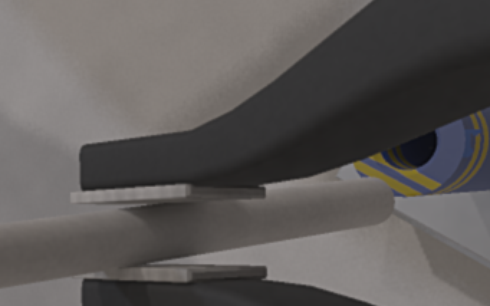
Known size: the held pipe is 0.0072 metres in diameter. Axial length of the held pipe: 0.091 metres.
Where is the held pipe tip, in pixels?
[369, 201]
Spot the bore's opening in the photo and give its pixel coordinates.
[404, 142]
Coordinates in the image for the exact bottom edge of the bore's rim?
[405, 170]
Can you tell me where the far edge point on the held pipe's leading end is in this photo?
[346, 201]
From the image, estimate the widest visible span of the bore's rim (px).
59 px
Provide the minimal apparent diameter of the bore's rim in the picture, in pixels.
55 px
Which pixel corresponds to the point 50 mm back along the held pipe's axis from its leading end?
[127, 237]
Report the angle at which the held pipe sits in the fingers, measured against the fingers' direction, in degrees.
91°
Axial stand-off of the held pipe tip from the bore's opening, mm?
5.6 mm
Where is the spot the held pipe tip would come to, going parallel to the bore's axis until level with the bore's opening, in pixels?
[390, 199]
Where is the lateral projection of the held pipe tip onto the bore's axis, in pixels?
[383, 143]
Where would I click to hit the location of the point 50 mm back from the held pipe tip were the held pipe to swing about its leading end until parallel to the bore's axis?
[139, 220]
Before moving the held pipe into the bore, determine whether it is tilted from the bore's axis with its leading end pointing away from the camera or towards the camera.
Towards
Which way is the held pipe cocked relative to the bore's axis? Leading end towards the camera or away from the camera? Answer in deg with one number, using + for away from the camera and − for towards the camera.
-2
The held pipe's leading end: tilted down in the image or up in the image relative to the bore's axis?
Up
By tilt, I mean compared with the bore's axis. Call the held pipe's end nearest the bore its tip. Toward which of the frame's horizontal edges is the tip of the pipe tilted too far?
Toward the top edge
